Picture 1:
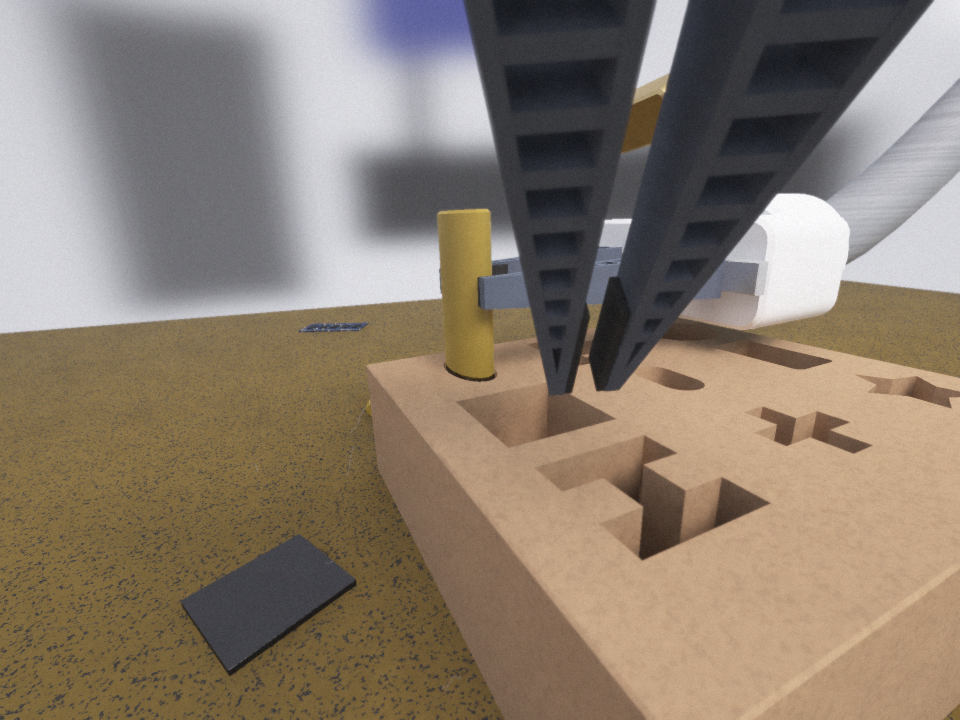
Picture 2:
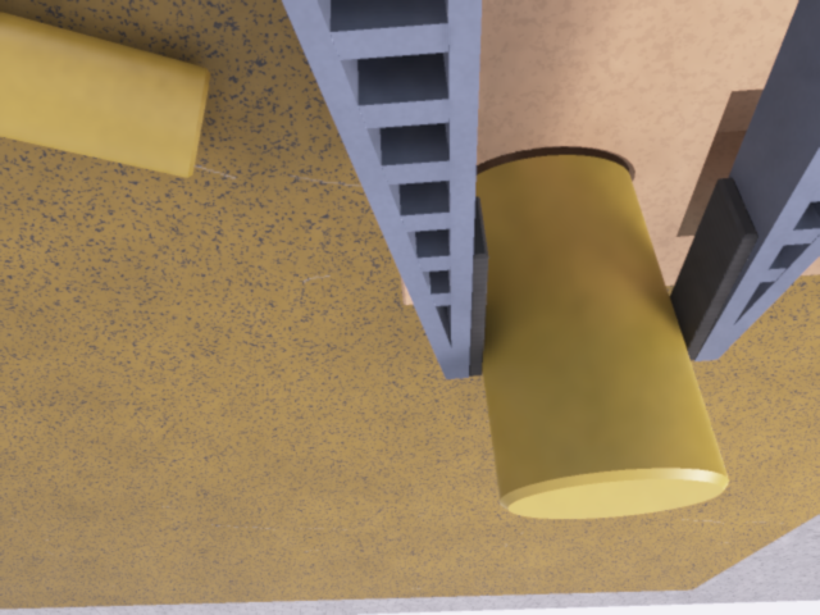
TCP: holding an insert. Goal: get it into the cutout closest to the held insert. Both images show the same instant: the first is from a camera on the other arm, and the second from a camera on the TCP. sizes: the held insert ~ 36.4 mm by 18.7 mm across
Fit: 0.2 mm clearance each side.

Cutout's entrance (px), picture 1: (469, 368)
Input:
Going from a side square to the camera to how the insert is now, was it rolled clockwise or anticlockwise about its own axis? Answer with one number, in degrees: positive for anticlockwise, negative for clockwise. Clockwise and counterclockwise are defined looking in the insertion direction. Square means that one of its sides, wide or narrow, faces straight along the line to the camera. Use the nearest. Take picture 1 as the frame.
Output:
23
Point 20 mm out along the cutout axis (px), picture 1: (467, 326)
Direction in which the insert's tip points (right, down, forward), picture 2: [-0.06, -0.82, 0.57]
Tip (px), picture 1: (469, 368)
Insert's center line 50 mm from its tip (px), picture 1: (464, 258)
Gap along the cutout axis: 0.2 mm
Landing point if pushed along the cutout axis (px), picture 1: (469, 368)
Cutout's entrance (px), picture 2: (544, 184)
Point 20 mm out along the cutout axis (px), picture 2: (560, 255)
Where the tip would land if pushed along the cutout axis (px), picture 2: (544, 184)
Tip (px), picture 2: (544, 184)
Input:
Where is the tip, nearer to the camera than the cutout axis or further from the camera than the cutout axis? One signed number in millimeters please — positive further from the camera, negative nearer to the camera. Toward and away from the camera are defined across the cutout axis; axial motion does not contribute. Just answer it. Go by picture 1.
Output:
0.1
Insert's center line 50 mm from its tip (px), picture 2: (590, 389)
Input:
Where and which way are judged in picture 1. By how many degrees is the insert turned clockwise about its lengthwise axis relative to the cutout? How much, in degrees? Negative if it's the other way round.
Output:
0
